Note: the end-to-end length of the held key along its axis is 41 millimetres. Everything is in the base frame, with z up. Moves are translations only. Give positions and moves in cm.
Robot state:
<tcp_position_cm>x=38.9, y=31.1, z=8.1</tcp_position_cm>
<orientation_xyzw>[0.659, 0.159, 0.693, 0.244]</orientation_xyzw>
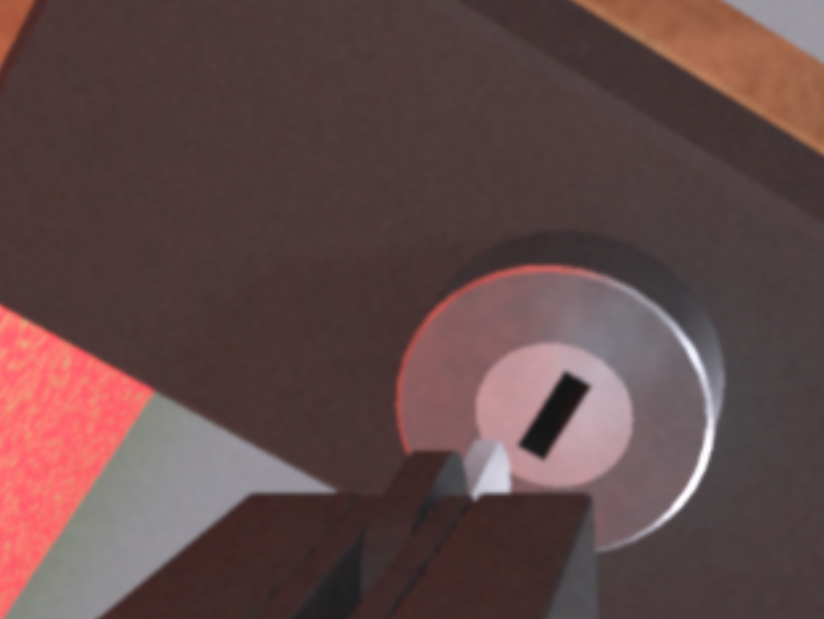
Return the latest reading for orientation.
[0.659, 0.159, 0.693, 0.244]
